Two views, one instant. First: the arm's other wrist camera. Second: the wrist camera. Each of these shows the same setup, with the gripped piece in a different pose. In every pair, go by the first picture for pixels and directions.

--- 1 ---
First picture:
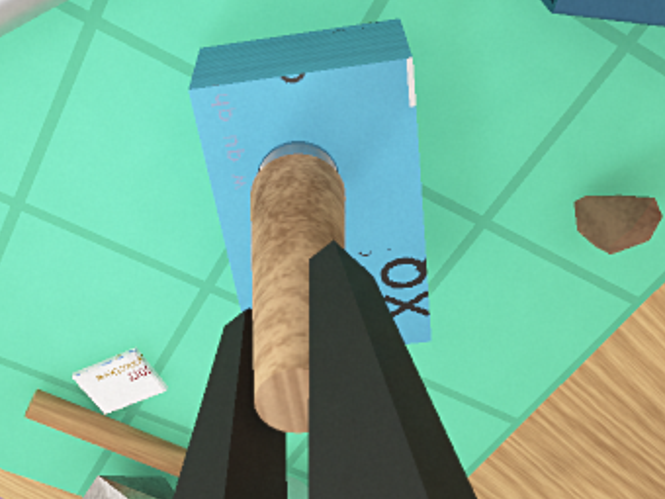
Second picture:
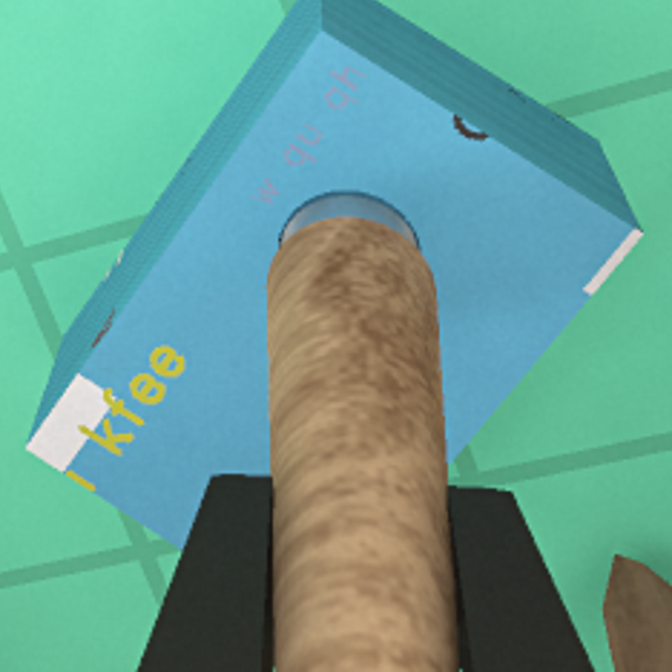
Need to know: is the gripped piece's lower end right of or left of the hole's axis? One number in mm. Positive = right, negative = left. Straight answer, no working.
0.0
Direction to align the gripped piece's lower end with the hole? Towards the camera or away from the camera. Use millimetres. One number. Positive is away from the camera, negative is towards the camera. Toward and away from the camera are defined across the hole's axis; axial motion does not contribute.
0.0
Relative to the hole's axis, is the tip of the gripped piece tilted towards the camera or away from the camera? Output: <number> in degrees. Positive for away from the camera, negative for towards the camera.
0
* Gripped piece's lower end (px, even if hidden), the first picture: (298, 178)
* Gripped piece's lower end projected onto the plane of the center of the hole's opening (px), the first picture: (298, 178)

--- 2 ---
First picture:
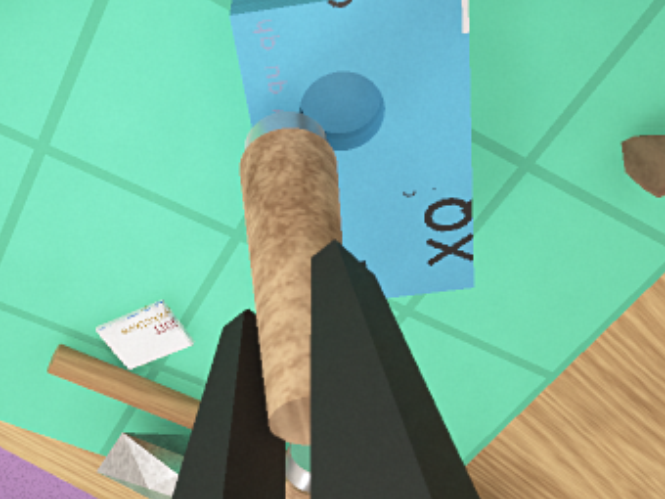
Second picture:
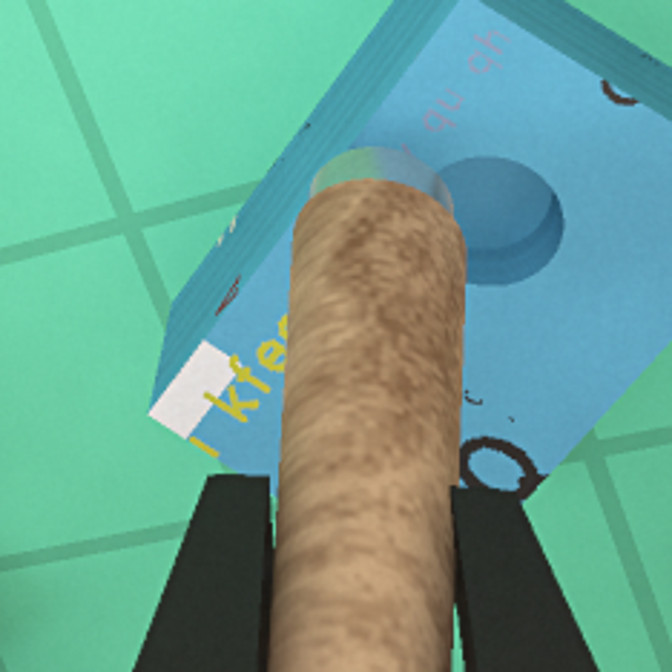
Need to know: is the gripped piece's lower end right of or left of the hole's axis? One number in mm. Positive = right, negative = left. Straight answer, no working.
-11.1
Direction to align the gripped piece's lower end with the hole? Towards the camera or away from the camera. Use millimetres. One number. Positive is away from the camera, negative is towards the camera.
-5.4
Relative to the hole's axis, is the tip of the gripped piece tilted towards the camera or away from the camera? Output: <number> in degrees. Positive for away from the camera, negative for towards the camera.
-9
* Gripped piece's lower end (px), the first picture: (286, 144)
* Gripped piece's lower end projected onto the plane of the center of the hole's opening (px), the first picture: (286, 141)

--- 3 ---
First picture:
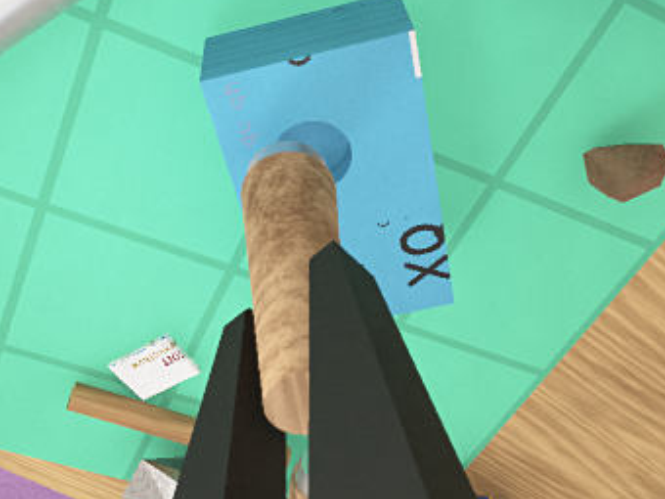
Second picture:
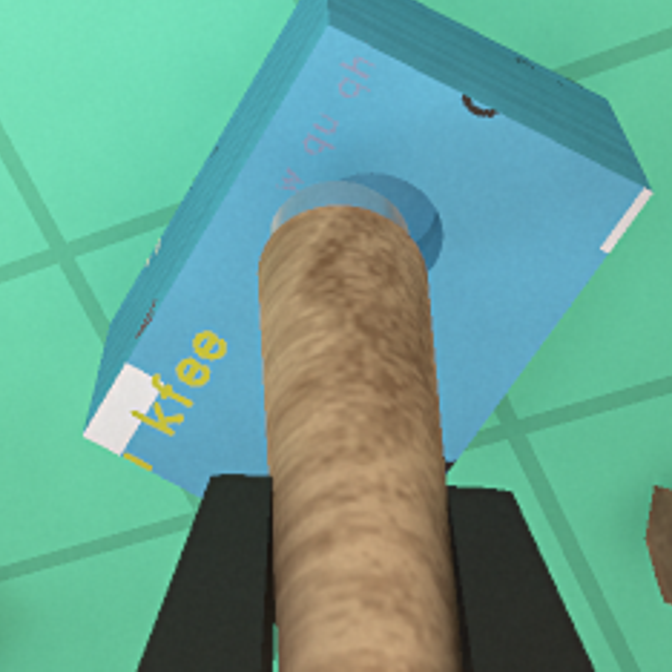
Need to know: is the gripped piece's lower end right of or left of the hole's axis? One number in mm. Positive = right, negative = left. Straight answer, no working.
-5.4
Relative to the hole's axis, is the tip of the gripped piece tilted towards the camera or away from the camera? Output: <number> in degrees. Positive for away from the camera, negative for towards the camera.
+1
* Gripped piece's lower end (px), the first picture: (287, 175)
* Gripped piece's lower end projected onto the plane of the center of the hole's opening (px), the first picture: (286, 158)
